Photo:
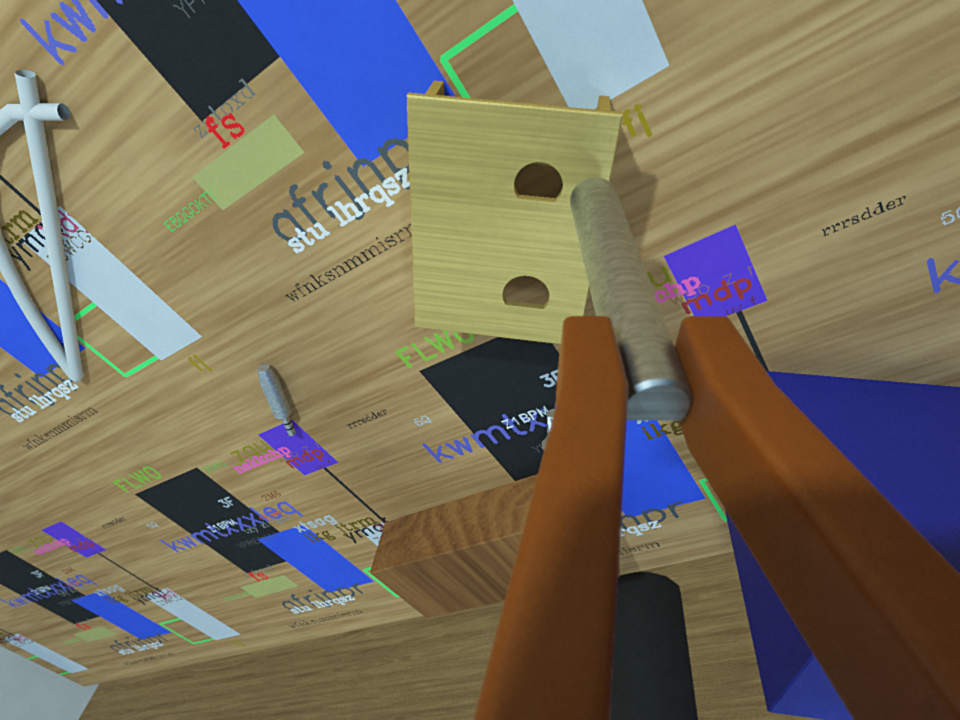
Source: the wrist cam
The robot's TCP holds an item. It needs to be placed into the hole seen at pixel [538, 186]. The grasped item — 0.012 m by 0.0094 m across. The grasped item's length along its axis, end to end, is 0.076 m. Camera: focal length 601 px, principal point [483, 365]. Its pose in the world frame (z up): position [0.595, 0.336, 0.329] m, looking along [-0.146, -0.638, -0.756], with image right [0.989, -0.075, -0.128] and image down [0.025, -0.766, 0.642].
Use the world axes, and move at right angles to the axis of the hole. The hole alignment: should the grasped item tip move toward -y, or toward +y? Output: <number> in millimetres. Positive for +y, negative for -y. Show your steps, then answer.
Move to the right ≈ -14.7 mm, along [1.00, -0.05, 0.00]
Move further from the camera ≈ 2.2 mm, along [-0.05, -1.00, 0.00]
y: -14.7 × -0.05 + 2.2 × -1.0 = -1.5 mm
So: -1.5
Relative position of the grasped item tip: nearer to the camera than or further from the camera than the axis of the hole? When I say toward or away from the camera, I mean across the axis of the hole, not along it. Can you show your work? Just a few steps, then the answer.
Tip at [592, 198], hole at [538, 186]
Gap along the axis ≈ 11.6 mm
Pushed straight in, it lands at [592, 179]
Its miss has a component of 7.5 px nearer to the camera
Scale that way ≈ 3.49 px/mm
Offset = 7.5 / 3.49 = 2.1 mm
So: nearer
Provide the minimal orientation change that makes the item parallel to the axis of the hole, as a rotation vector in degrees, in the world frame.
[-1, -7, 0]
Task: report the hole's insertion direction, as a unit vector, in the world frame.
[0.00, 0.00, -1.00]
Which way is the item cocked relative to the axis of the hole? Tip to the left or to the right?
left
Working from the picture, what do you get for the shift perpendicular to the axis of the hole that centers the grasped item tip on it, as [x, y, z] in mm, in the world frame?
[-14.8, -1.5, 0.0]
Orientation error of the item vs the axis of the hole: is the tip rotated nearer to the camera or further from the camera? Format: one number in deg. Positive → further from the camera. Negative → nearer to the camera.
-1
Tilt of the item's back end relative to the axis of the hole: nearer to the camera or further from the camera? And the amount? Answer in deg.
further, 1°
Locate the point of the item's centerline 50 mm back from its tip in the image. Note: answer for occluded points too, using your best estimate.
[627, 313]
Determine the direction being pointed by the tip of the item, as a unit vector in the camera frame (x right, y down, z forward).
[0.00, -0.66, 0.75]
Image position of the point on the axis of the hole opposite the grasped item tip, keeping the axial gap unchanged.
[535, 204]
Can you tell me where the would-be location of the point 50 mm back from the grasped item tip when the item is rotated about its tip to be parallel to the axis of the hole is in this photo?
[595, 308]
